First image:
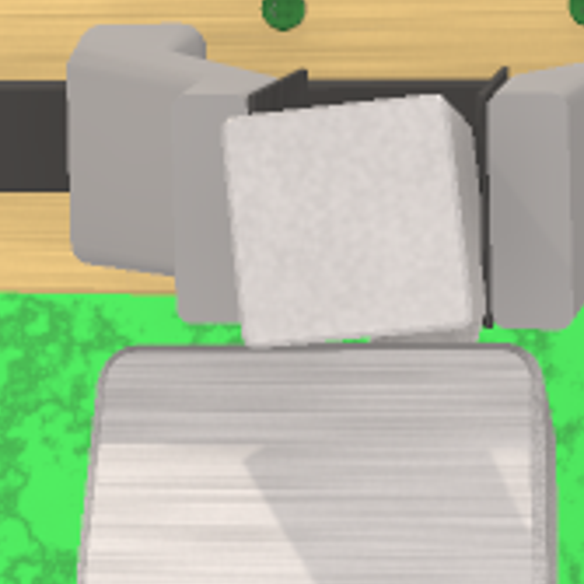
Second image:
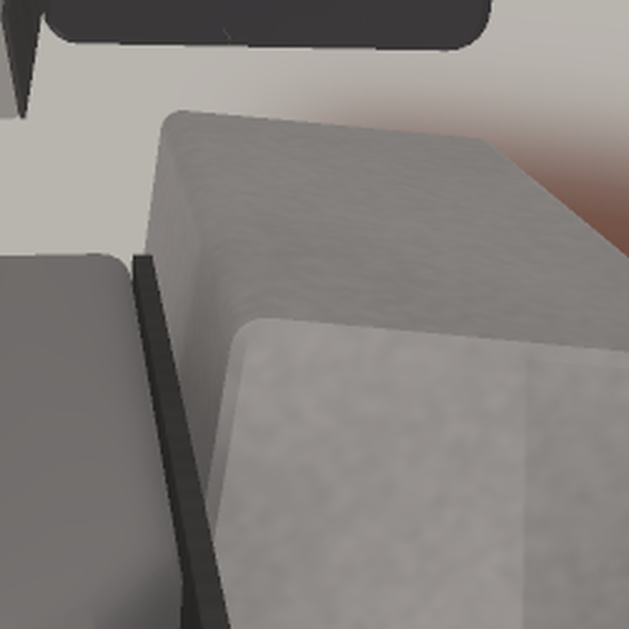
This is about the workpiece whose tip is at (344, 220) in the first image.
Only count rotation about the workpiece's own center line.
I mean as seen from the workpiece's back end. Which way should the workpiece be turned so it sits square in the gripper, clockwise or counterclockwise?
Counterclockwise

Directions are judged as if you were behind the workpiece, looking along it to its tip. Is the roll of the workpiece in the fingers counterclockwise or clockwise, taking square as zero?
Clockwise

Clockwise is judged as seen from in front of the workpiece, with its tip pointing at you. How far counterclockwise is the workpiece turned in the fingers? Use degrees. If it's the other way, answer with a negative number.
+6

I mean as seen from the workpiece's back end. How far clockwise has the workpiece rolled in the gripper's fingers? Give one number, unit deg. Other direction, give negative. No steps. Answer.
+6
